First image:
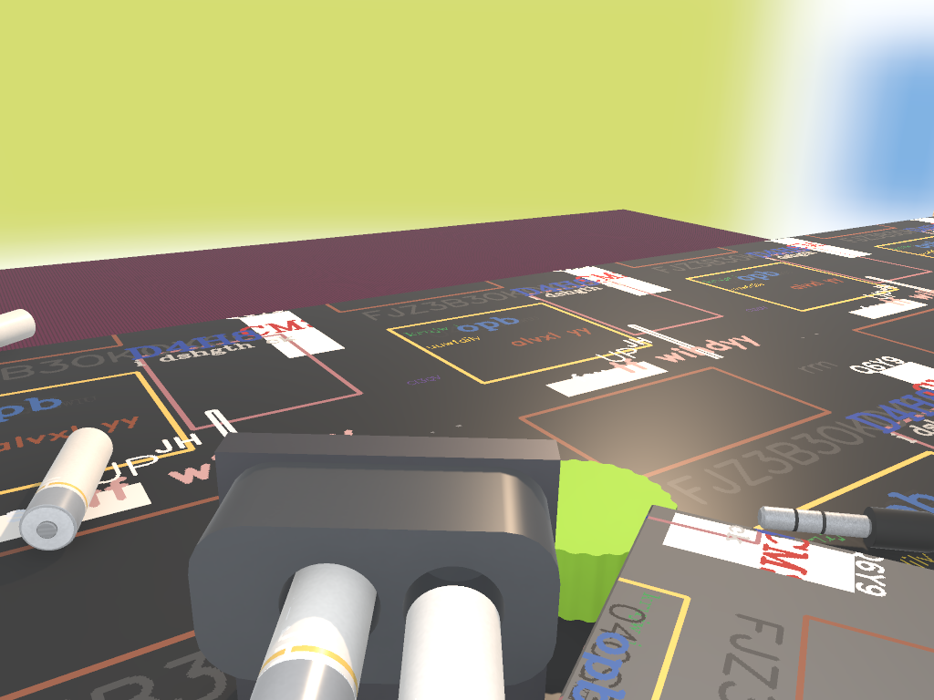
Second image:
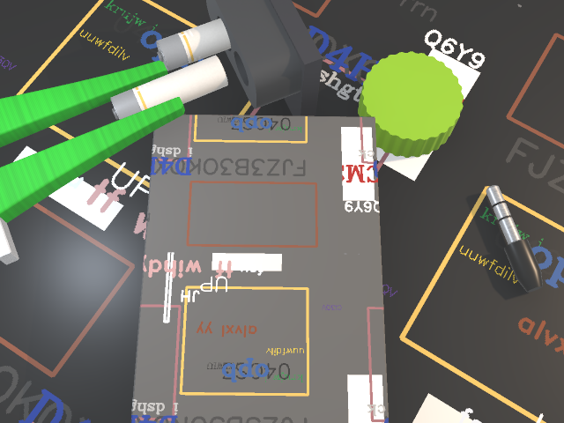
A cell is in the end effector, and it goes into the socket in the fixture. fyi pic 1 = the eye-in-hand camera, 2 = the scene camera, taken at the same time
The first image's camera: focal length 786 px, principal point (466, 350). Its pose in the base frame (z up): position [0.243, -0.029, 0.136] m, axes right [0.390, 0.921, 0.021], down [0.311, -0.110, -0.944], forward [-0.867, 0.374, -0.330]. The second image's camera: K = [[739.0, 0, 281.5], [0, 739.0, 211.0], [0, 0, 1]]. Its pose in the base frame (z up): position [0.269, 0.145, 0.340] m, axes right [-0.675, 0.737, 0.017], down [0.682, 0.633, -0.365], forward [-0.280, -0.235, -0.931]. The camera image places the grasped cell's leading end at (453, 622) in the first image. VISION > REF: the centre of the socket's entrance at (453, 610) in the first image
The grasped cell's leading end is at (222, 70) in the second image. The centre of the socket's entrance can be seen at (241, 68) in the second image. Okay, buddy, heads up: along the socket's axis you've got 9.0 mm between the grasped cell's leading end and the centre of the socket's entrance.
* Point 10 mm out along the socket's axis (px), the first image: (452, 652)
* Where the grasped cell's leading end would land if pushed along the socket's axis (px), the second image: (241, 63)

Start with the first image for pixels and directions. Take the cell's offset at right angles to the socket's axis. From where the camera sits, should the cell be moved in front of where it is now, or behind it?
behind

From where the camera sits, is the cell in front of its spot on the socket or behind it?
in front
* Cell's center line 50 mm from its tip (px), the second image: (116, 113)
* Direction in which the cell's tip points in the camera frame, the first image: [0.00, -0.37, 0.93]
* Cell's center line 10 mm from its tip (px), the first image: (452, 671)

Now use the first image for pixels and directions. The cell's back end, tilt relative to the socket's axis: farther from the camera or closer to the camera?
Farther
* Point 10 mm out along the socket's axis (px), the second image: (220, 76)
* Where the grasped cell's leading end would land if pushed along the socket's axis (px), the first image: (454, 585)

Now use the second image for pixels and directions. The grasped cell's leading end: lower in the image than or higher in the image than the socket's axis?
Higher
